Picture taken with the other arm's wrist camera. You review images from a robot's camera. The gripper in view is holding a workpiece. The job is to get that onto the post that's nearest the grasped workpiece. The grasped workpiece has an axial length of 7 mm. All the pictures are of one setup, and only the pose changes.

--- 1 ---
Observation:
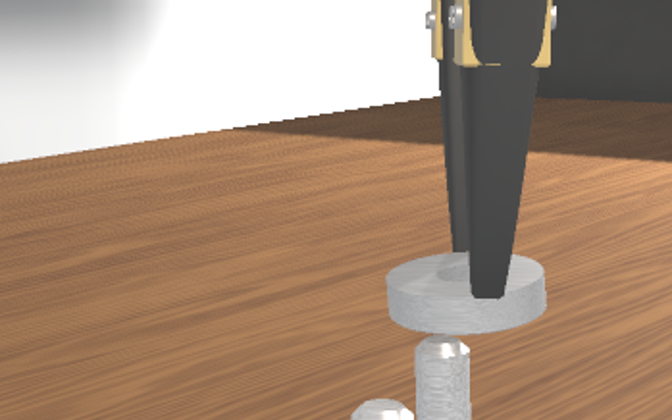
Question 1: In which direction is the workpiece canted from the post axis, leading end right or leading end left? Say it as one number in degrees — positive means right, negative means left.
3

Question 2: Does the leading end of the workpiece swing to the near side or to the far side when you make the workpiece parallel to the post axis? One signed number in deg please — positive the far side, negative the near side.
-4

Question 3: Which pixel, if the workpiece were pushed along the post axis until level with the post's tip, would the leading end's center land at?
[467, 339]

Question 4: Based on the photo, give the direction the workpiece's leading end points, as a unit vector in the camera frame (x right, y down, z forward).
[0.10, 0.98, 0.15]

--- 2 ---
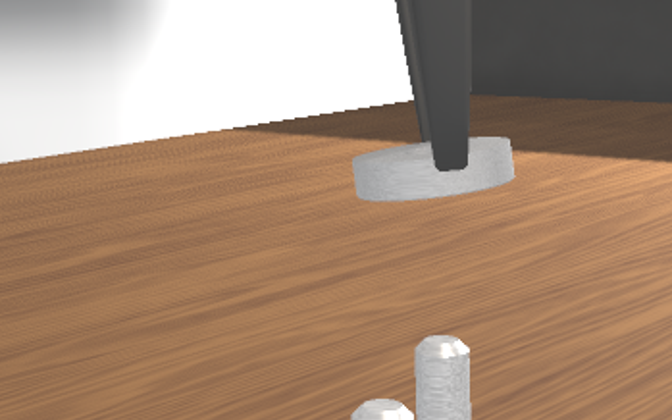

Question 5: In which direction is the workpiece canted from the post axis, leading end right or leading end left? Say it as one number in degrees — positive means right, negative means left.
6

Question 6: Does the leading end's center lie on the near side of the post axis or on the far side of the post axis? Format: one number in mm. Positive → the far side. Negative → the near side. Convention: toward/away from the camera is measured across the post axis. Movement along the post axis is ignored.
-2

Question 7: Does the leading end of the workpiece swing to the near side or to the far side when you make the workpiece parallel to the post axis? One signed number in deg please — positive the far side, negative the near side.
1

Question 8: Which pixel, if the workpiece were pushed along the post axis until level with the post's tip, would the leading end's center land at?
[438, 341]

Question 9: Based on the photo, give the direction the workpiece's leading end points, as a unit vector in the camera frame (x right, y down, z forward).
[0.14, 0.99, 0.05]

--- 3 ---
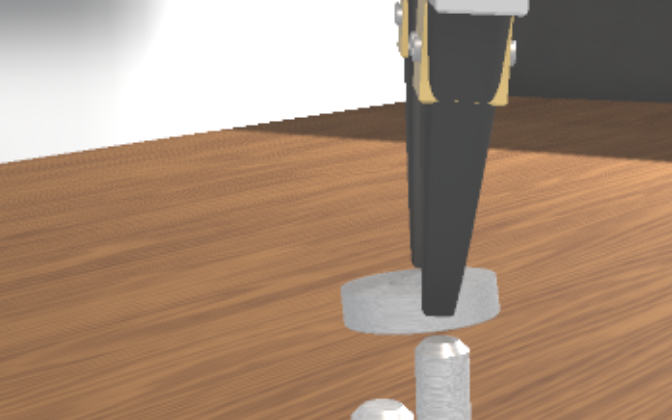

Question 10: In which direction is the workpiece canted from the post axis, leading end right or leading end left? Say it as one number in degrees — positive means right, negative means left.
5

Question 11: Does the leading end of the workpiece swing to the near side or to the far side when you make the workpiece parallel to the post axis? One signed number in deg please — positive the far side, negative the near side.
3

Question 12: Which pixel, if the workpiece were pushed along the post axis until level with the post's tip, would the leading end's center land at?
[422, 339]

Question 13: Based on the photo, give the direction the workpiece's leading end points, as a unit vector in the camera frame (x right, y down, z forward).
[0.11, 0.99, 0.02]

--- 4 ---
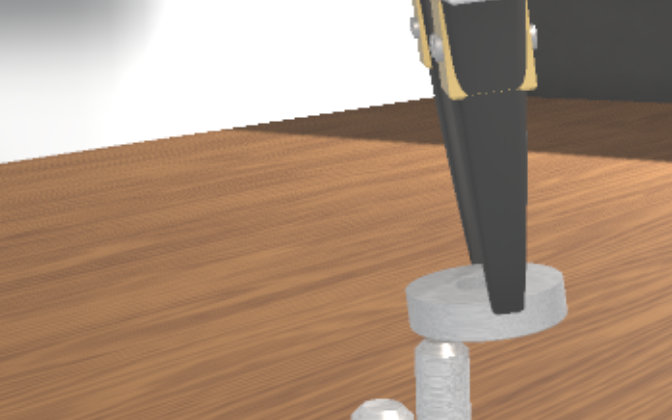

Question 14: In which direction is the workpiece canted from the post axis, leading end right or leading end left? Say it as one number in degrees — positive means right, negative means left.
6

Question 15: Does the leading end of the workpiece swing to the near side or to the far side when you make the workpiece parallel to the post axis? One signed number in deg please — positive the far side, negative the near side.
-2

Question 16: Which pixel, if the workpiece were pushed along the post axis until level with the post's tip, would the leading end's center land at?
[488, 338]

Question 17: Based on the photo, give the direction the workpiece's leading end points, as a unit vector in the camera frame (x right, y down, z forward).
[0.14, 0.99, 0.10]

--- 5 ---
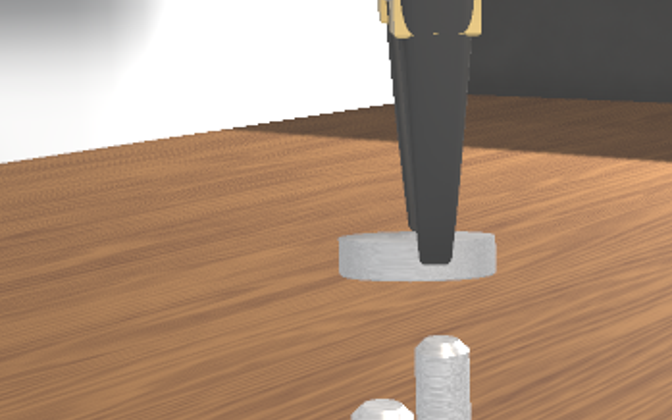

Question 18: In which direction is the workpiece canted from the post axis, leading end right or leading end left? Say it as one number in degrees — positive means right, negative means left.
0

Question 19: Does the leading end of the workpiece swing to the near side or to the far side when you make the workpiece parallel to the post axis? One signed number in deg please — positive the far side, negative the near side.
7

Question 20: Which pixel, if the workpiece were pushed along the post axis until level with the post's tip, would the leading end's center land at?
[418, 340]

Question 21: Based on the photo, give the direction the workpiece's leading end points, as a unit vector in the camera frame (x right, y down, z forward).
[0.03, 1.00, -0.04]

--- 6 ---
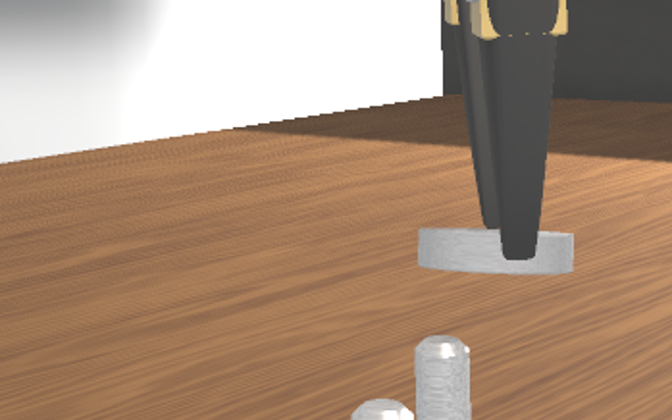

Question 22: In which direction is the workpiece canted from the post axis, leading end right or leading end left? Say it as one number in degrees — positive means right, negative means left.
-2

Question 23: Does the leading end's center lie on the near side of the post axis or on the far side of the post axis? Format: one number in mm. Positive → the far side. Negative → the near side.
8

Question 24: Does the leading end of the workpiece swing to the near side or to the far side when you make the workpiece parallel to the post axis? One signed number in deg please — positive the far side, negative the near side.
9

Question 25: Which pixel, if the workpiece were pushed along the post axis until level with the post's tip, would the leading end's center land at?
[495, 329]

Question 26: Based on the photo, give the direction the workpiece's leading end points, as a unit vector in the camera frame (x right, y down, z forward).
[-0.03, 1.00, -0.06]

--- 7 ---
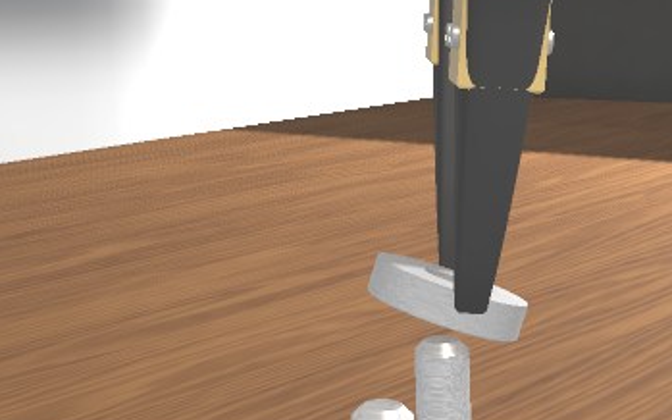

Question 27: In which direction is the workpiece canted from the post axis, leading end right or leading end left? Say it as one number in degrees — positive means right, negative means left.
-19

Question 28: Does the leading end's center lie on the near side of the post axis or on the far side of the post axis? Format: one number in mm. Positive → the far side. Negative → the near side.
0

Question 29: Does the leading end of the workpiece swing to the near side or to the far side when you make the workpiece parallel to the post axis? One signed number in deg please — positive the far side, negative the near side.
6

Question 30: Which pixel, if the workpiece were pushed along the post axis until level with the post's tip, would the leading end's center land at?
[441, 339]

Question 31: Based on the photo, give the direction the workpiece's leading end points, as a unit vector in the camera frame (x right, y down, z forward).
[-0.30, 0.95, 0.04]
